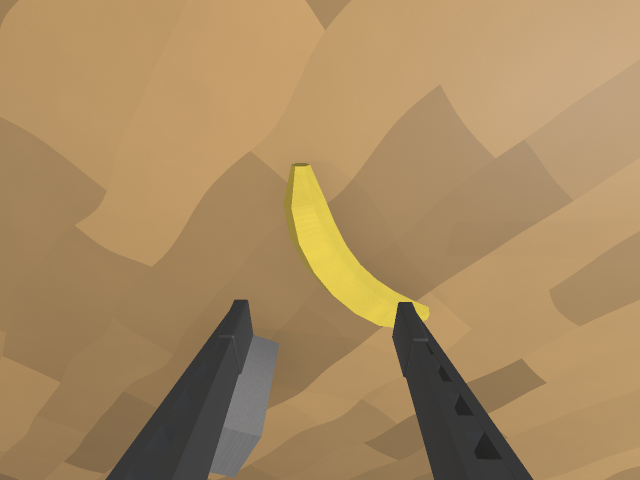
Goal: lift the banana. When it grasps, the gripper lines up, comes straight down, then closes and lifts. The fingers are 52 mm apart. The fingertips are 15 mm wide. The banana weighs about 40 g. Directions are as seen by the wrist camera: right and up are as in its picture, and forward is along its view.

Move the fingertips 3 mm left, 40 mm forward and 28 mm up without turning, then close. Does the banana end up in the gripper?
No.

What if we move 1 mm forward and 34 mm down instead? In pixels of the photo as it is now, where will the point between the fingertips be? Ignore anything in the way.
(322, 410)
